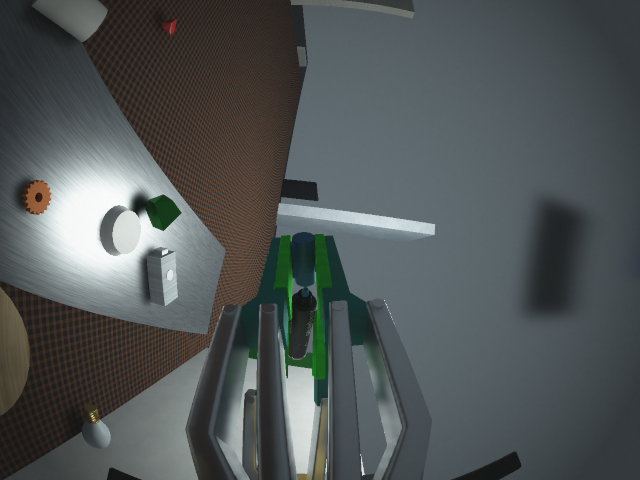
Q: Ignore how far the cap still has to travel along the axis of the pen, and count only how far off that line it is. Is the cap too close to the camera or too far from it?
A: Too far
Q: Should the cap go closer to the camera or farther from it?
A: Closer
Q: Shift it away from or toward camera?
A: Toward
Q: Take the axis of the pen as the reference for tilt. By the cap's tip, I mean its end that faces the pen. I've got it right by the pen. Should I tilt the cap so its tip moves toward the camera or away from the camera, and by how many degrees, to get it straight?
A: Tip away from the camera, 8°
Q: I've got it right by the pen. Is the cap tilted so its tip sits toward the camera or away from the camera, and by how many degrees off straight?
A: Tip toward the camera, 8°
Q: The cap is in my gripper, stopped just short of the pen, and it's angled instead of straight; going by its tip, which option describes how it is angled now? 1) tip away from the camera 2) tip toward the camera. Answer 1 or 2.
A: 2
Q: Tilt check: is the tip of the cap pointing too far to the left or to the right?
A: right
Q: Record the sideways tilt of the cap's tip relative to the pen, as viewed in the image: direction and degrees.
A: Right, 9°
